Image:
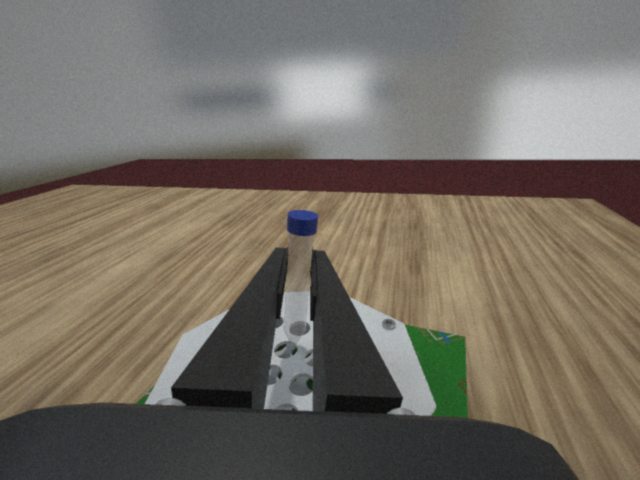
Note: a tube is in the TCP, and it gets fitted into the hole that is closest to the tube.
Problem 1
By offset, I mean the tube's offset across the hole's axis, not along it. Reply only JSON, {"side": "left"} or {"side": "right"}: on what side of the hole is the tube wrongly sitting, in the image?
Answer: {"side": "right"}
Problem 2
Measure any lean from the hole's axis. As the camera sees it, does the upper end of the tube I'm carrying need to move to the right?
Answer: No
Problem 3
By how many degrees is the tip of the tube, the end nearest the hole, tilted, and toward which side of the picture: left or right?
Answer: 8° to the left
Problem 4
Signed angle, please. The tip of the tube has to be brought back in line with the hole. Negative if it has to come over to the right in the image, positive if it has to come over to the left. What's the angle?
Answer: -8°
